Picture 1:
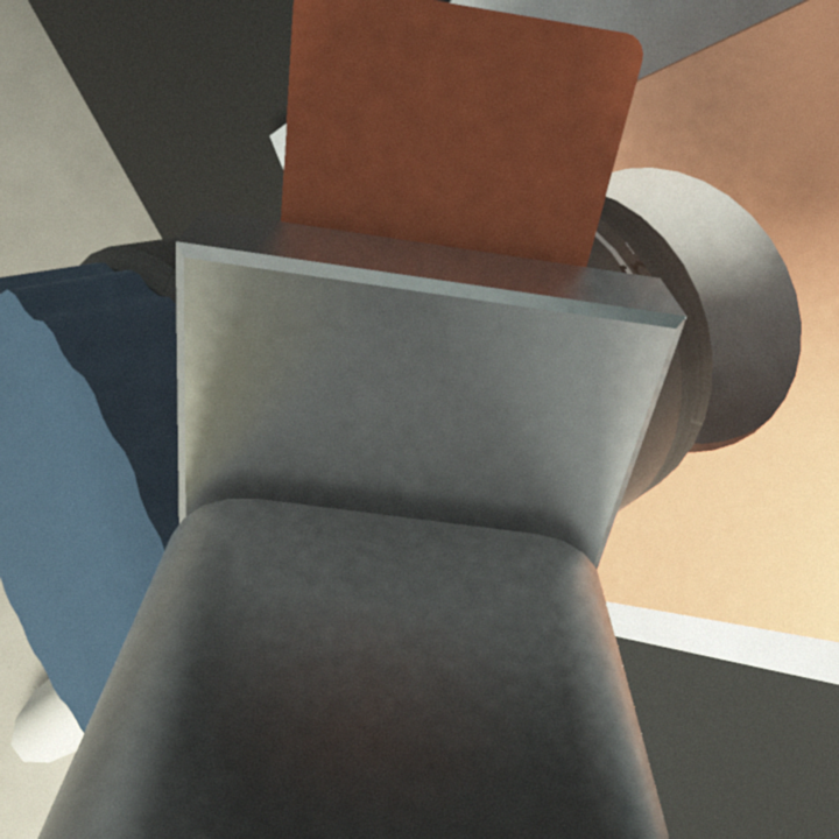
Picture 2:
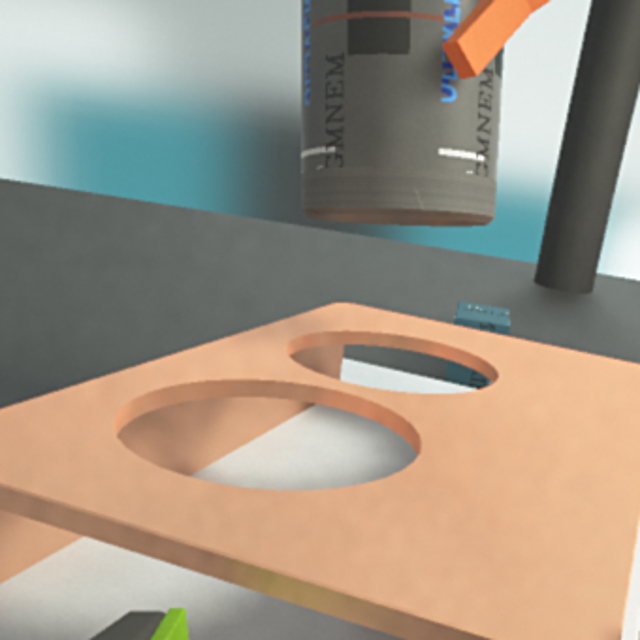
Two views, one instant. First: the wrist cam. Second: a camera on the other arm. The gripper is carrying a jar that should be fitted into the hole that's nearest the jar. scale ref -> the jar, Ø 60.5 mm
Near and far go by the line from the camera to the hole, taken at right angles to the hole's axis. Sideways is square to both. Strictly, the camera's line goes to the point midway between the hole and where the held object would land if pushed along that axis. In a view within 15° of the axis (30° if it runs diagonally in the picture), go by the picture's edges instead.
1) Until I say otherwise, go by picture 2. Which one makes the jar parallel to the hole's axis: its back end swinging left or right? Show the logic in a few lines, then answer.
Leading end at [398, 221]
50 mm back along its center line: [403, 47]
If it were straight, that would be at [420, 44]
The difference has a component of 17.4 px left
At about 3.39 px/mm, that's 17.4 / 3.39 = 5.1 mm
Its back end leans asin(5.1 / 50) = 6° that way, so its leading end points right
Answer: Right
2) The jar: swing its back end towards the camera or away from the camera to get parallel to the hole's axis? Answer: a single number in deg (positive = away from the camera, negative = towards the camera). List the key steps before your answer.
If it were straight, the jar would be seen about 85° from end-on
It's seen about 93° from end-on
Its back end leans 93 - 85 = 8° away from the camera, so its leading end points towards the camera
Answer: -8
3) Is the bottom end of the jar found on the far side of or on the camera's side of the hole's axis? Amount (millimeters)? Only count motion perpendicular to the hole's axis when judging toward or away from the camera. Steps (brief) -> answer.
Picture 2: leading end at [398, 221], hole at [393, 358]
Picture 1: leading end at [562, 350], hole at [649, 319]
Let g be the gap along the axis, d the offset away from picture 2's camera, and s the offset to the right in picture 2
s ≈ -3.7 mm
In picture 2 it looks 42.9 mm out along the axis: 0.97 g + 0.26 d = 42.9
In picture 1 it looks 16.3 mm out along the axis: 0.62 g - 0.79 d - 0.01 s = 16.3
Solving: g = 41.1 mm, d = 11.7 mm
Answer: 11.7 mm to the far side
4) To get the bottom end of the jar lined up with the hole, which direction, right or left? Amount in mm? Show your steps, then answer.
Leading end at [398, 221], hole at [393, 358]
Gap along the axis ≈ 41.3 mm
Pushed straight in, it lands at [383, 348]
Its miss has a component of 11.4 px left
Scale that way ≈ 3.05 px/mm
Offset = 11.4 / 3.05 = 3.7 mm
Answer: 3.7 mm right
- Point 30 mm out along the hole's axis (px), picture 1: [571, 369]
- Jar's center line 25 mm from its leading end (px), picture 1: [477, 383]
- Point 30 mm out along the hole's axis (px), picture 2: [405, 264]
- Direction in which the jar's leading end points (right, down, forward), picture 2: [-0.04, 0.97, 0.24]
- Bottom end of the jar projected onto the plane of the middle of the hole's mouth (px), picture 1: [677, 281]
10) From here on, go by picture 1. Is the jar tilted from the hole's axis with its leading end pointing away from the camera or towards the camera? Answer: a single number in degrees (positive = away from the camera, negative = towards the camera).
8
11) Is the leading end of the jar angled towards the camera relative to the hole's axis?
No
